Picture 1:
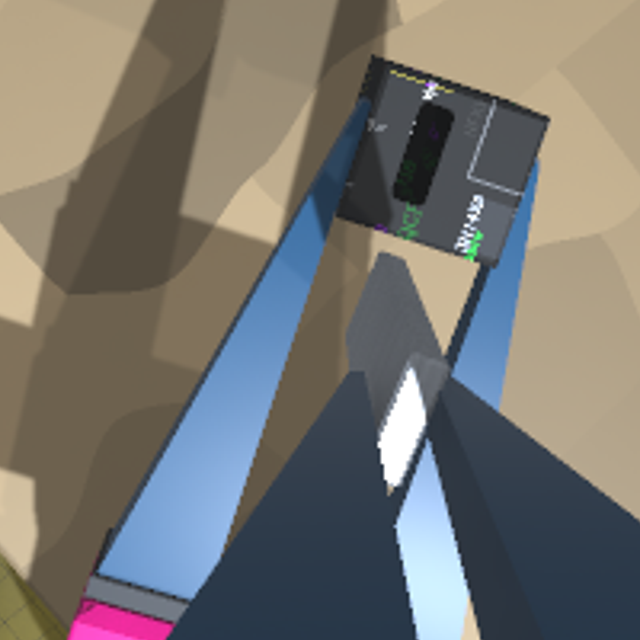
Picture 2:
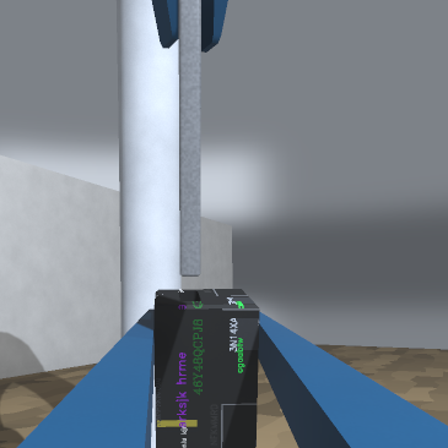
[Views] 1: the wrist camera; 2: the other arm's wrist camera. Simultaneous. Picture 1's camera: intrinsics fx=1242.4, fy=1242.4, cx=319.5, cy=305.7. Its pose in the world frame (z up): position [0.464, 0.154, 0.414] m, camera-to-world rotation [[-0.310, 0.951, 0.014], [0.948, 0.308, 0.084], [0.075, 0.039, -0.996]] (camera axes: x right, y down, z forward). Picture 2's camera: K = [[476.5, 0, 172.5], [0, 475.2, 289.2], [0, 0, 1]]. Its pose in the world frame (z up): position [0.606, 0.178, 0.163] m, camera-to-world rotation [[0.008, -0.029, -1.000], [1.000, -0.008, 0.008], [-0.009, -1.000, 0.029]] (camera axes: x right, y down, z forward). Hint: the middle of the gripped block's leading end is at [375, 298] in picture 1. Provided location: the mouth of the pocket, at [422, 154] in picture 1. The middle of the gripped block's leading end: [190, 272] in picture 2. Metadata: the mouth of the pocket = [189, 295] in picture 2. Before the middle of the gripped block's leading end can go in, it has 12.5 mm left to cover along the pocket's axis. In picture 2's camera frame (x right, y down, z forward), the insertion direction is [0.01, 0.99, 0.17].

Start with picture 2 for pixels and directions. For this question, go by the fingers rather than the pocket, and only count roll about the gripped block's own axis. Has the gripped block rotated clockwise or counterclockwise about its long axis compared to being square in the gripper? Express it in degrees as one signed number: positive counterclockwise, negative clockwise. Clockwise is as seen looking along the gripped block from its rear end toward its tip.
-21
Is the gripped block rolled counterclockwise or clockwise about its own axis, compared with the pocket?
Clockwise
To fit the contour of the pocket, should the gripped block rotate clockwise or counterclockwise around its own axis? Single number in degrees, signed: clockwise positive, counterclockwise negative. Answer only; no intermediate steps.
-3
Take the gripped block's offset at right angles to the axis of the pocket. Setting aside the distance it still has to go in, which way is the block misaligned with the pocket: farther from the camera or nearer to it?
Nearer
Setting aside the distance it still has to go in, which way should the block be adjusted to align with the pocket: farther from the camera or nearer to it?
Farther
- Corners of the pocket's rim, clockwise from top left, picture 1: [422, 100], [457, 111], [423, 208], [389, 197]
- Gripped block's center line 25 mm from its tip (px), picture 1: [382, 330]
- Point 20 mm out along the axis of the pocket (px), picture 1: [432, 166]
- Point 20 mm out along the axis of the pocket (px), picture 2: [189, 240]
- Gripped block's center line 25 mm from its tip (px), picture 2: [190, 187]
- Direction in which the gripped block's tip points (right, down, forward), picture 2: [0.01, 0.99, 0.17]
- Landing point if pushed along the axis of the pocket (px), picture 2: [190, 312]
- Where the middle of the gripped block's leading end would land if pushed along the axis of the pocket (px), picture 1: [371, 285]
